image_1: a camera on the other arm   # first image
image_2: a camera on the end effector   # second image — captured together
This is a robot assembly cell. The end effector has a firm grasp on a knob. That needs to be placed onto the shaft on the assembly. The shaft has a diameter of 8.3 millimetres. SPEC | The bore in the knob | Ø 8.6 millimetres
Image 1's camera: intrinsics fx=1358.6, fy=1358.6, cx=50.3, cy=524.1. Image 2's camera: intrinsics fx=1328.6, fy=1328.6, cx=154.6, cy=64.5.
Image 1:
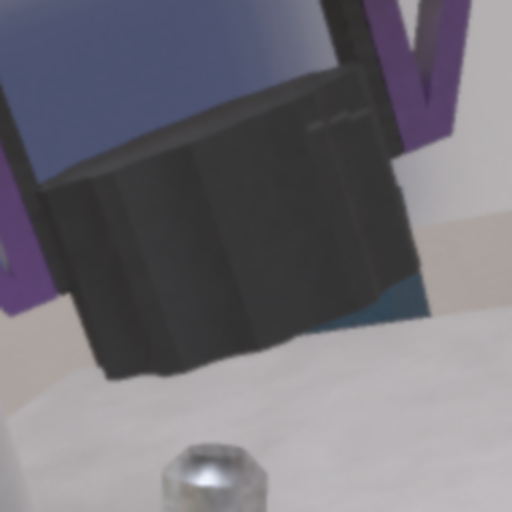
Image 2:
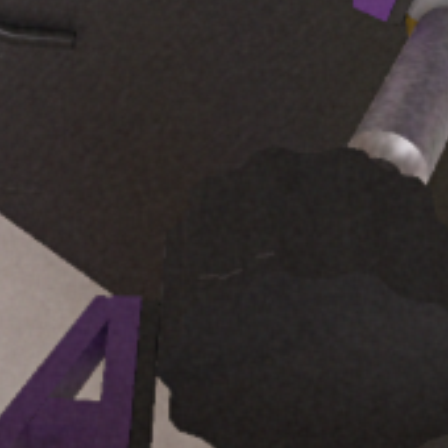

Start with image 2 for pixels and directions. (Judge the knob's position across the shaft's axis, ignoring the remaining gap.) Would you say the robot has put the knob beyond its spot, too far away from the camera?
Yes
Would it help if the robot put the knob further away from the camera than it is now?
No
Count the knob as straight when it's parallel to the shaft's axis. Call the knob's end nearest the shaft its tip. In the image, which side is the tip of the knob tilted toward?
Left
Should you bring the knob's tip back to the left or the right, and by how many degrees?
The right, 22°
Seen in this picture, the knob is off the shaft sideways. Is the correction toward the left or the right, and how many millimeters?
Toward the right, 3 mm
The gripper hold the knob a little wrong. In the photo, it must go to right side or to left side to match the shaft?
Right side
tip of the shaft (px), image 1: [216, 450]
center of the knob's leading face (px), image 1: [255, 312]
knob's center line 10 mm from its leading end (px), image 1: [213, 189]
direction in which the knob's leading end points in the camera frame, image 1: [0.36, 0.89, 0.30]
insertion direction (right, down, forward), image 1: [-0.02, 0.96, 0.28]
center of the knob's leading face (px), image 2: [308, 254]
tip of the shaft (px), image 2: [380, 177]
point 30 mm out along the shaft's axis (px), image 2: [264, 400]
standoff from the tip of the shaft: 10 mm
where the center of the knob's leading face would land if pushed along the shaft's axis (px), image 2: [344, 187]
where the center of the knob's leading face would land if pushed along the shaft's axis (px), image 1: [247, 442]
